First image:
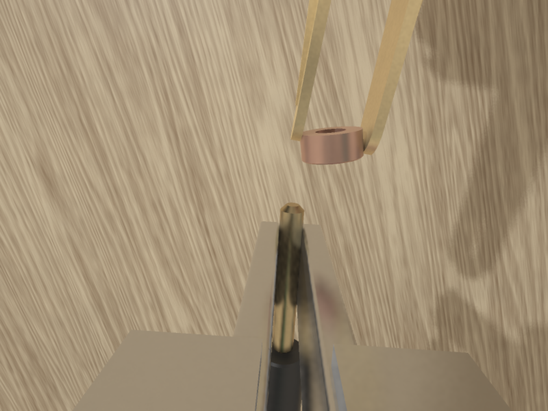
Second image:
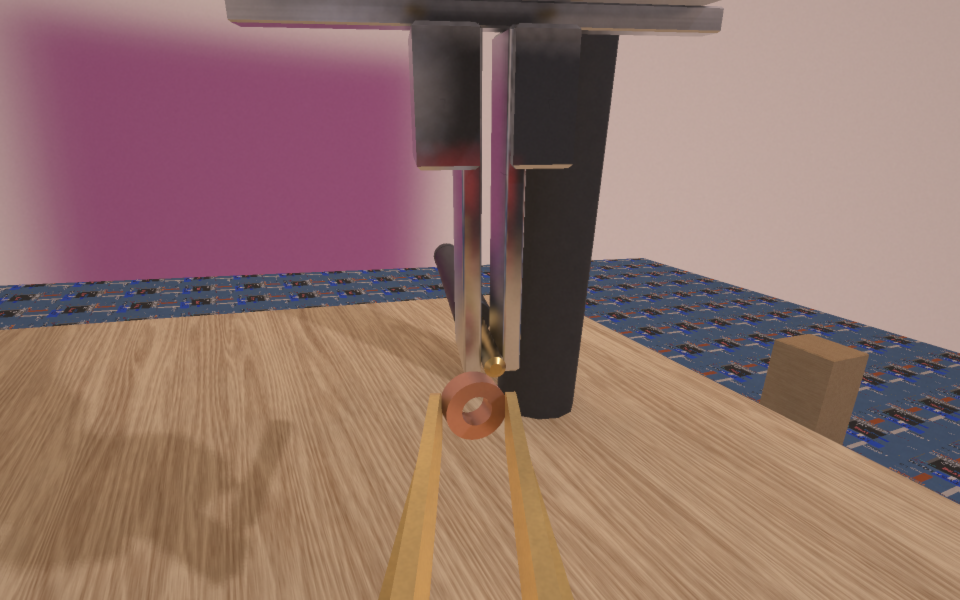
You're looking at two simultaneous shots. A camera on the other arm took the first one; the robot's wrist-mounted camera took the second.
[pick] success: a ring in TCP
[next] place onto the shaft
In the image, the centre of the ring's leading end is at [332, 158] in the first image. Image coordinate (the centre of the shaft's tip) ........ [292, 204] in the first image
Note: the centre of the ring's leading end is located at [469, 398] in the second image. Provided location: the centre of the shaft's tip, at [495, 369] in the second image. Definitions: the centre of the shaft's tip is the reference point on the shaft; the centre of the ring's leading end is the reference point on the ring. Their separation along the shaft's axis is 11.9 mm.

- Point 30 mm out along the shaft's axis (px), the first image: [301, 78]
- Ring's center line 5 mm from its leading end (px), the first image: [331, 137]
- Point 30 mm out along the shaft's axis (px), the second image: [520, 426]
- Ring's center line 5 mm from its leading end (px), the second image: [475, 408]
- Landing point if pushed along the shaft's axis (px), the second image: [463, 378]
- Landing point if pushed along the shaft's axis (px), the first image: [327, 204]

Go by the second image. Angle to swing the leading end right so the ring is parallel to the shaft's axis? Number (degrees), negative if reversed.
9

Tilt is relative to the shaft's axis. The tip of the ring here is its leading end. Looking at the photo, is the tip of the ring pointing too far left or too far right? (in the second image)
It's pointing too far left.
